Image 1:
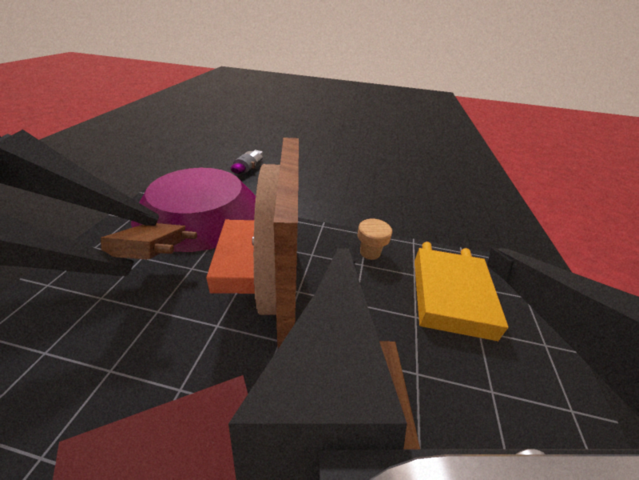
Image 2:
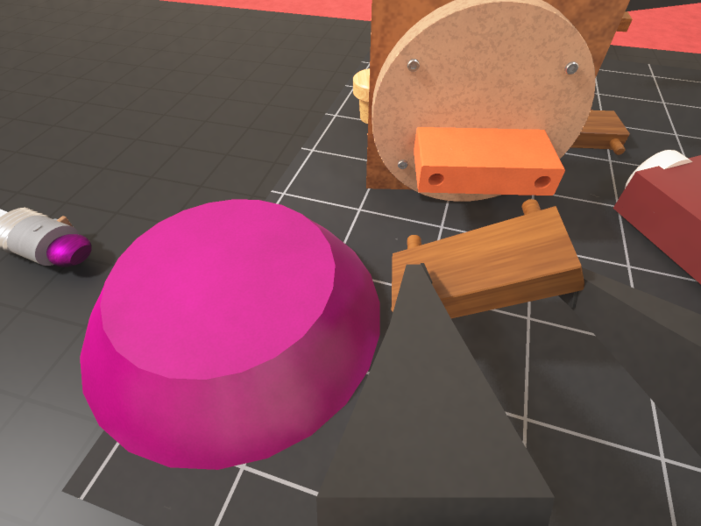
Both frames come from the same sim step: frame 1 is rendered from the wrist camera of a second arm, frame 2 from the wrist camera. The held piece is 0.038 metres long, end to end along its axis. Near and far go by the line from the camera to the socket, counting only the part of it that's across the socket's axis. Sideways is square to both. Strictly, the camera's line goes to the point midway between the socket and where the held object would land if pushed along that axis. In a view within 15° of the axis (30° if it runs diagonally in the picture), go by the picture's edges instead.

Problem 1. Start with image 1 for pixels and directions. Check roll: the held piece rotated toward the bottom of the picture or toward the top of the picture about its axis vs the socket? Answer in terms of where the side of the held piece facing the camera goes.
Up
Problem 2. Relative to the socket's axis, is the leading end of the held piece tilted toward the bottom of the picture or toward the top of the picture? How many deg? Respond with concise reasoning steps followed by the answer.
Leading end at (185, 241)
30 mm back along its center line: (139, 238)
If it were straight, that would be at (139, 240)
The difference has a component of 2.9 px toward the top of the picture
At about 1.49 px/mm, that's 2.9 / 1.49 = 1.9 mm
Its back end leans asin(1.9 / 30) = 4° that way, so its leading end points toward the bottom of the picture
Answer: 4° down
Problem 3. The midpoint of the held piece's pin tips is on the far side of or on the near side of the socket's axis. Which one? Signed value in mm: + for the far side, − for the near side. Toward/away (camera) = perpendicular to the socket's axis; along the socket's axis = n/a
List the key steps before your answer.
Image 1: leading end at (185, 241), socket at (218, 253)
Image 2: leading end at (468, 222), socket at (489, 181)
Let g be the gap along the axis, d the offset away from image 1's camera, and s the offset downward in image 1
s ≈ -7.0 mm
In image 1 it looks 21.4 mm out along the axis: 0.97 g - 0.23 d = 21.4
In image 2 it looks -11.1 mm across the axis (right is positive): -0.97 d + 0.26 s = -11.1
Solving: g = 24.3 mm, d = 9.6 mm
Answer: 9.6
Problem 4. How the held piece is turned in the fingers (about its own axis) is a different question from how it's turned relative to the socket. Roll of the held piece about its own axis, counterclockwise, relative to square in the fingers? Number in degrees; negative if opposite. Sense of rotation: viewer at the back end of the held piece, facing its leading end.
27
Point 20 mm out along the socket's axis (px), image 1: (186, 252)
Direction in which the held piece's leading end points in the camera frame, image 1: [0.99, 0.09, 0.08]
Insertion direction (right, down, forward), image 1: [1.00, 0.02, 0.08]
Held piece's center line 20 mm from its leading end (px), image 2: (475, 260)
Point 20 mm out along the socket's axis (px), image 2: (498, 213)
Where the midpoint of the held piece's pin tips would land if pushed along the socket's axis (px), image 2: (460, 182)
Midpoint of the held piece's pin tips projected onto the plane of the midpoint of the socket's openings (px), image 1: (222, 242)
